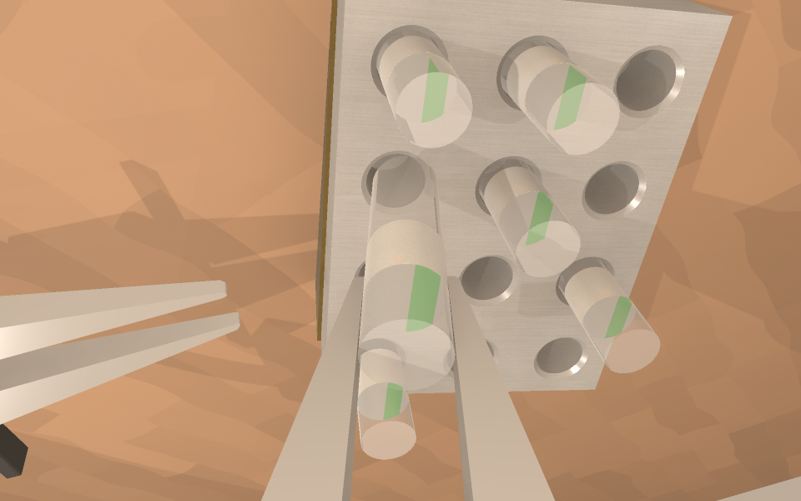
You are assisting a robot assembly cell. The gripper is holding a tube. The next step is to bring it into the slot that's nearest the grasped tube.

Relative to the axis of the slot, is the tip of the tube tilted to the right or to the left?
Right
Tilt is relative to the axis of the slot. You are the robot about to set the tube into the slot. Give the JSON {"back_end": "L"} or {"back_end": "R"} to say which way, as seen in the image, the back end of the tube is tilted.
{"back_end": "L"}
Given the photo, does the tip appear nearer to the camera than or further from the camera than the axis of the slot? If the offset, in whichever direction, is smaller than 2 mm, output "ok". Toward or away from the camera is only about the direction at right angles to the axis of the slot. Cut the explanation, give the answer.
Nearer
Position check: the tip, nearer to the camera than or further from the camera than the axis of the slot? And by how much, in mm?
Nearer, 9.7 mm
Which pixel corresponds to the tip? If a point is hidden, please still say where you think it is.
(405, 184)
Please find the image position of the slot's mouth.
(396, 183)
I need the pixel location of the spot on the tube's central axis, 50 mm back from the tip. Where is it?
(405, 279)
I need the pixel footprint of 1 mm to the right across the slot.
2.8
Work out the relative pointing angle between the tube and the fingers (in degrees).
0°
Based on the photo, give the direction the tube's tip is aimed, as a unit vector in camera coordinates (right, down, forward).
[0.00, -0.55, 0.83]
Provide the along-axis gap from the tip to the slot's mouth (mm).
20.9 mm
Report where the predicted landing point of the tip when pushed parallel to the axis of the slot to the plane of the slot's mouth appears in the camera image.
(396, 157)
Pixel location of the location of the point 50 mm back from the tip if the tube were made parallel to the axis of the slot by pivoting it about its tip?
(433, 273)
